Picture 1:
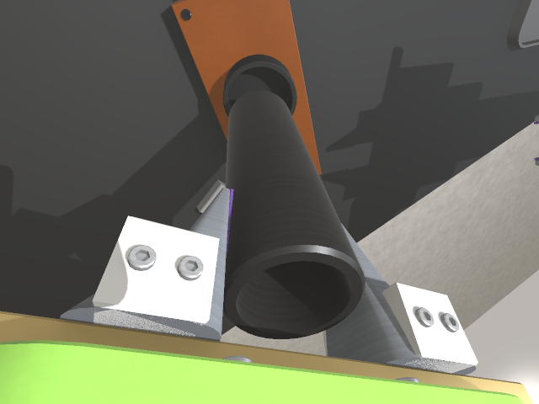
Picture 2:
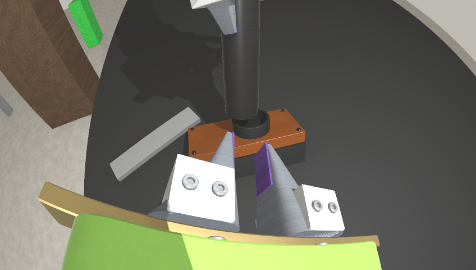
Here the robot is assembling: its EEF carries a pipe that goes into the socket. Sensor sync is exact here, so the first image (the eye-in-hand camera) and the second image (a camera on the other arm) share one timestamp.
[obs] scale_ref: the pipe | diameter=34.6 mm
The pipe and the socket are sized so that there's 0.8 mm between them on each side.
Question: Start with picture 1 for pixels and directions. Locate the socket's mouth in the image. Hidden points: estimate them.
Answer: (260, 101)

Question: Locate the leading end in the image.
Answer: (259, 122)

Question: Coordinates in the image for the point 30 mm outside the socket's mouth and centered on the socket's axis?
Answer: (264, 125)

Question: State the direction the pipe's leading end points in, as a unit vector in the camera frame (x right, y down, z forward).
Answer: [-0.10, -0.58, 0.81]

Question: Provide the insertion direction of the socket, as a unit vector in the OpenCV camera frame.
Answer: [-0.09, -0.65, 0.76]

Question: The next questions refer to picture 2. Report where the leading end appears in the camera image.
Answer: (241, 111)

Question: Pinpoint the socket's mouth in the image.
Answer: (250, 117)

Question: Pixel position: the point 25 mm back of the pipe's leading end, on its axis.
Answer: (241, 89)

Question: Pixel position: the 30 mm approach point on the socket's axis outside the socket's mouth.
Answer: (248, 92)

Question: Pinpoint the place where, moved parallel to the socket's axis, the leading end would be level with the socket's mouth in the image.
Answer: (242, 117)

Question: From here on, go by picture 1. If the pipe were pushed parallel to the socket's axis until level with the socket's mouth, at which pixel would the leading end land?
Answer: (259, 116)

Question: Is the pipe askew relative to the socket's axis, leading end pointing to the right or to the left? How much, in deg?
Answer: 1° left

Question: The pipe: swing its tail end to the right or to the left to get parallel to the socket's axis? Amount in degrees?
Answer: 1° left

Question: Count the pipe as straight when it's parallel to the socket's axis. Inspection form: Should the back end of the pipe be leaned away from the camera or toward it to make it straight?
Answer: The back end should be leaned 5° away from the camera.

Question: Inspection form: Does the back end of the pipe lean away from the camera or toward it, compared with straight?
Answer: The back end leans 5° toward the camera.

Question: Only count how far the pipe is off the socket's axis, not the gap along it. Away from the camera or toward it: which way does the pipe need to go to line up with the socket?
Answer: toward

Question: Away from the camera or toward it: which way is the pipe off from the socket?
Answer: away

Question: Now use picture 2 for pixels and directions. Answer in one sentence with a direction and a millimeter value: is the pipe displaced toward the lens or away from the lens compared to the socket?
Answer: It is displaced 1.5 mm away from the lens.

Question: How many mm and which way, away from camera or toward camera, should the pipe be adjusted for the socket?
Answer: 1.5 mm toward the camera.
